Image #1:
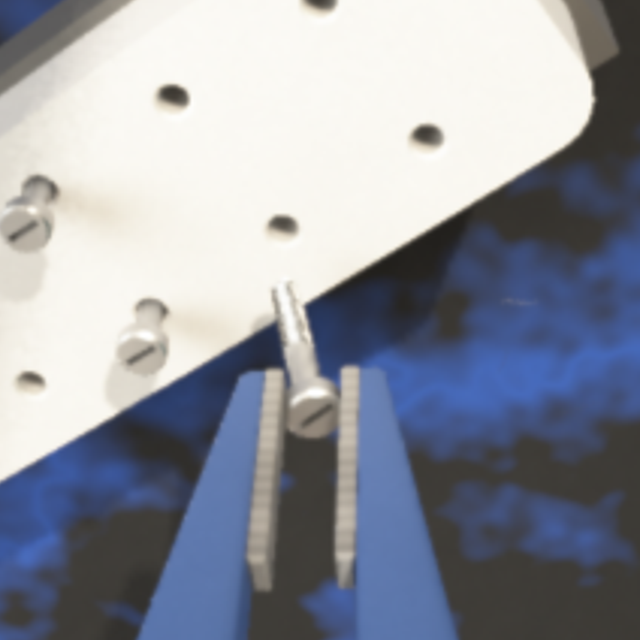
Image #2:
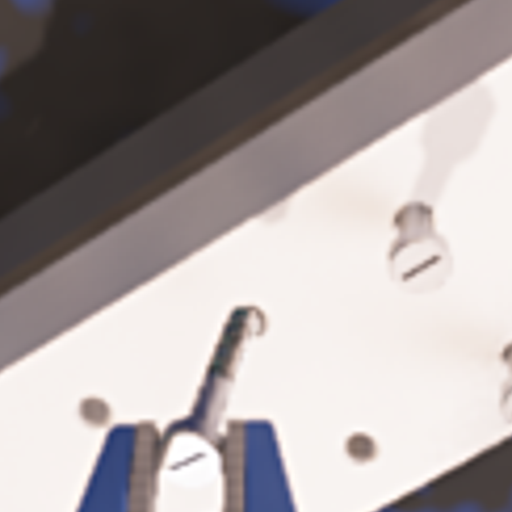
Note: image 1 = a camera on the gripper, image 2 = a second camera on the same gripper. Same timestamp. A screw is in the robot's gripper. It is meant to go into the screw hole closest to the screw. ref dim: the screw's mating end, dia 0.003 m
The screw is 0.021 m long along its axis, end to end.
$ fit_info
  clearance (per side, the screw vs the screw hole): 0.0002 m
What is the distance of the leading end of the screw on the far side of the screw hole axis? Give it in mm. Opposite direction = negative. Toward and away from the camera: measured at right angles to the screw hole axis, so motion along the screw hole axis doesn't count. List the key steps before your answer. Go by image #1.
Image #1: tip at x=284, y=290, screw hole at x=283, y=231
Image #2: tip at x=243, y=317, screw hole at x=247, y=321
Let g be the gap along the axis, d the offset away from image #1's camera, and s the offset to the right in image #1
s ≈ 0.8 mm
In image #1 it looks 6.2 mm out along the axis: 0.52 g + 0.85 d = 6.2
In image #2 it looks -0.3 mm out along the axis: 0.55 g - 0.83 d - 0.08 s = -0.3
Solving: g = 5.5 mm, d = 3.9 mm
Answer: 3.9
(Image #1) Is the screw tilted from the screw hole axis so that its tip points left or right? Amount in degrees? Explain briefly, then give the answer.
Tip at x=284, y=290
20 mm back along its center line: x=313, y=407
If it were straight, that would be at x=271, y=409
The difference has a component of 41.2 px right
At about 10.78 px/mm, that's 41.2 / 10.78 = 3.8 mm
Its tail end leans asin(3.8 / 20) = 11° that way, so its tip points left
Answer: left, 11°
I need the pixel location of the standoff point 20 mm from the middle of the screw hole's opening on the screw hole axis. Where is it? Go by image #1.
x=270, y=340
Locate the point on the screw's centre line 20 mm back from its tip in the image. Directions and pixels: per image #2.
x=191, y=451
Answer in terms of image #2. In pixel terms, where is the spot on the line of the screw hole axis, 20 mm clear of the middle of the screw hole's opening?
x=244, y=452
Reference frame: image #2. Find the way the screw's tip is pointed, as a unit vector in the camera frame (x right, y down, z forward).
[0.12, -0.39, 0.91]
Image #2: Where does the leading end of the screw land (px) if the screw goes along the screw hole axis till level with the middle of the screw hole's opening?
x=244, y=285
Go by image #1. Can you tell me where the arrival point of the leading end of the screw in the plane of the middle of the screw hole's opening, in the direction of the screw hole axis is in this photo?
x=287, y=262
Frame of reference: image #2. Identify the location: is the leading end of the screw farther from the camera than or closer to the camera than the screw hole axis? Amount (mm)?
closer, 4.0 mm
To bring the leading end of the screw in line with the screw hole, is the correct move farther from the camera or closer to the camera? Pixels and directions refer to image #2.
farther
